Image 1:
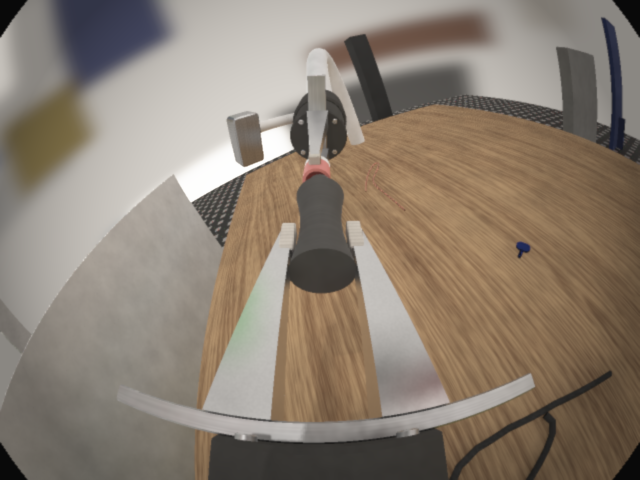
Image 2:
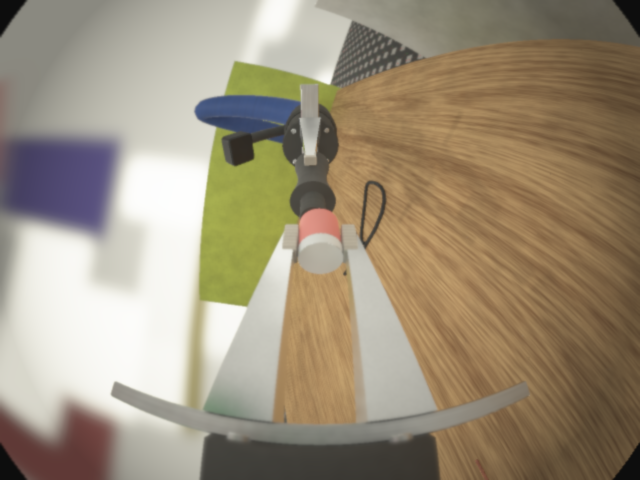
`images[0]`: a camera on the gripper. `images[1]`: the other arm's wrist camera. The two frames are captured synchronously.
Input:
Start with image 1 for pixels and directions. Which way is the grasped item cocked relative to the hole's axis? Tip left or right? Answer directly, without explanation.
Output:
Left
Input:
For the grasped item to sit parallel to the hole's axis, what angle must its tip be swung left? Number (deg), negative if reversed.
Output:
-2
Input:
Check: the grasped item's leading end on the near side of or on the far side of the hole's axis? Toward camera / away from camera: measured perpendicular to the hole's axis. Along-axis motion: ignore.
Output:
Near side
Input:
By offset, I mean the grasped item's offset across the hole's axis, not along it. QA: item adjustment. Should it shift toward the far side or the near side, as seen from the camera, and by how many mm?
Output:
Far side, 3 mm
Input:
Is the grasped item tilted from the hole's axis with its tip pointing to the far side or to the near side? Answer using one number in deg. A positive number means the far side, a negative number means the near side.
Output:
0
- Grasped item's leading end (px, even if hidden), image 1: (319, 183)
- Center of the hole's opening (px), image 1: (316, 181)
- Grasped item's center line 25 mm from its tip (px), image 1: (320, 205)
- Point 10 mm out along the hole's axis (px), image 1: (315, 188)
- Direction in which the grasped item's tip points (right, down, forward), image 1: [-0.02, -0.67, 0.74]
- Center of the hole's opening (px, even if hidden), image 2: (318, 224)
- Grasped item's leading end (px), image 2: (313, 218)
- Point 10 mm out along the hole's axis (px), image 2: (318, 213)
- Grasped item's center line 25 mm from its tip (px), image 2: (312, 195)
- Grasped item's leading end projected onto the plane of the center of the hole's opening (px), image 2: (313, 228)
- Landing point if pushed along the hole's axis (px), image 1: (320, 177)
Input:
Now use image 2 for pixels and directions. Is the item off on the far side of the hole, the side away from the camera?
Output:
Yes
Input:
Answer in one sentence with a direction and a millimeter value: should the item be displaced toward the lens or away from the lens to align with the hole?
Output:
It should be displaced 2 mm toward the lens.
